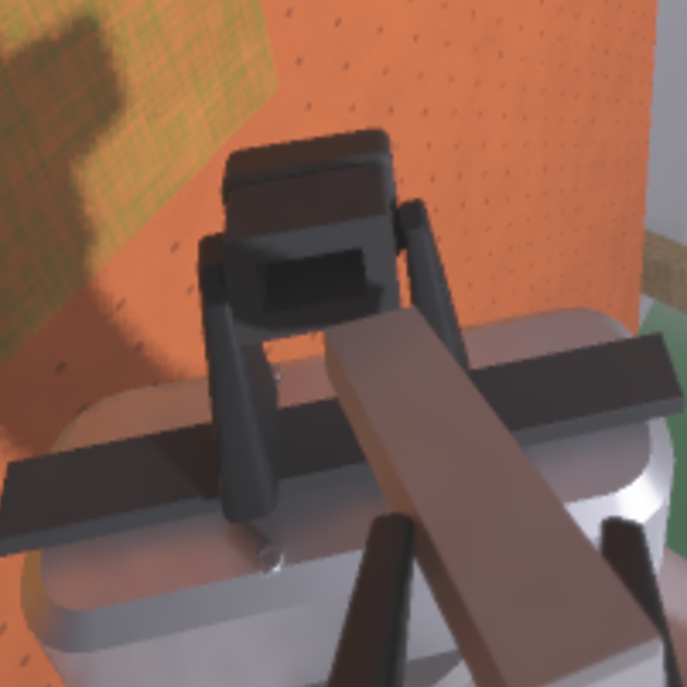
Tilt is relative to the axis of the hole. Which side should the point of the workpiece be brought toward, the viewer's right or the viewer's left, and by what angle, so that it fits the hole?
The viewer's right, 13°
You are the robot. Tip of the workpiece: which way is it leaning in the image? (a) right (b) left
b
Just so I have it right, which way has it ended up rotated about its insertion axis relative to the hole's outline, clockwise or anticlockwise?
Clockwise
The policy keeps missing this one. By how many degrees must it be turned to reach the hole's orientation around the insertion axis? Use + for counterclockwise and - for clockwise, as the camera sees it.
5°
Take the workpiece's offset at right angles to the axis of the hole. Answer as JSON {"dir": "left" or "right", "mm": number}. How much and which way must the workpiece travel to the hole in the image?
{"dir": "left", "mm": 8.3}
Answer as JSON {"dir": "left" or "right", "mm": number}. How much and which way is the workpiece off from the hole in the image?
{"dir": "right", "mm": 8.3}
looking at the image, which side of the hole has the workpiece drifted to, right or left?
right
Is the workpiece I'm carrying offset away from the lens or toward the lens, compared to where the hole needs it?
It's offset away from the lens.
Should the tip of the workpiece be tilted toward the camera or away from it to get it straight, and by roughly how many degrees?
Toward the camera, 12°
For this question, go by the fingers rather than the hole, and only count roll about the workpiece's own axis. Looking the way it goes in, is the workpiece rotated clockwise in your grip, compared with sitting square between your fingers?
No
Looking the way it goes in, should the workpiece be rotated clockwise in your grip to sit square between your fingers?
Yes
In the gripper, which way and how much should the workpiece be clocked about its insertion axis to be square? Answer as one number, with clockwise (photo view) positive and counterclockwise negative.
5°
